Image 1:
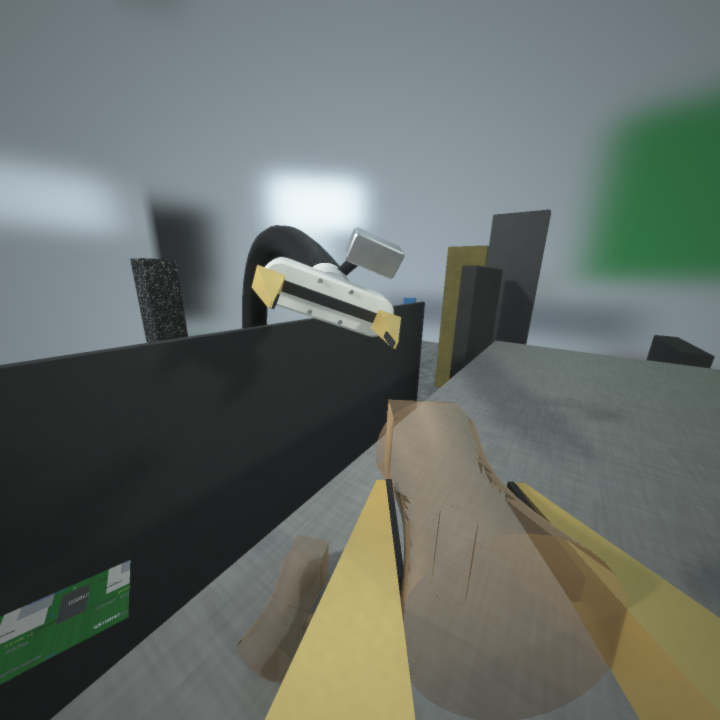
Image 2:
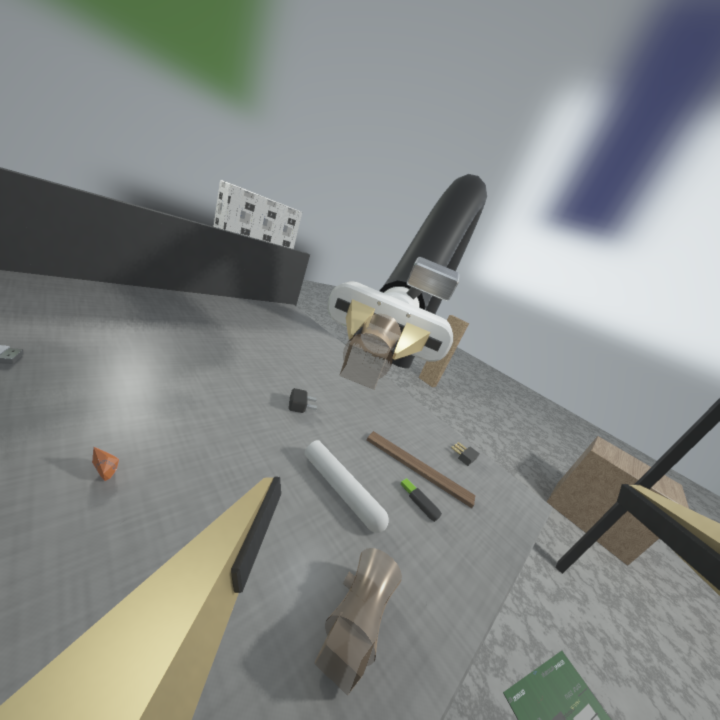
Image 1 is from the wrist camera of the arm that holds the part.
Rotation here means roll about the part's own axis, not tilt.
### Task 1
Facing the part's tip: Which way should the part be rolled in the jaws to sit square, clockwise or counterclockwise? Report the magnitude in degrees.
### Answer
clockwise, 2.2°
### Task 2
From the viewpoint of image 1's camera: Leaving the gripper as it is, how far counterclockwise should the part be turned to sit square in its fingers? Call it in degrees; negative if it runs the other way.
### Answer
2.2
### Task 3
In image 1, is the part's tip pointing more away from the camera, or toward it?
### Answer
away
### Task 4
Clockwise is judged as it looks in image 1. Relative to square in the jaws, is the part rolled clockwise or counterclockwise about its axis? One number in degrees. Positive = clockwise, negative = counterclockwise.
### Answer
2.2
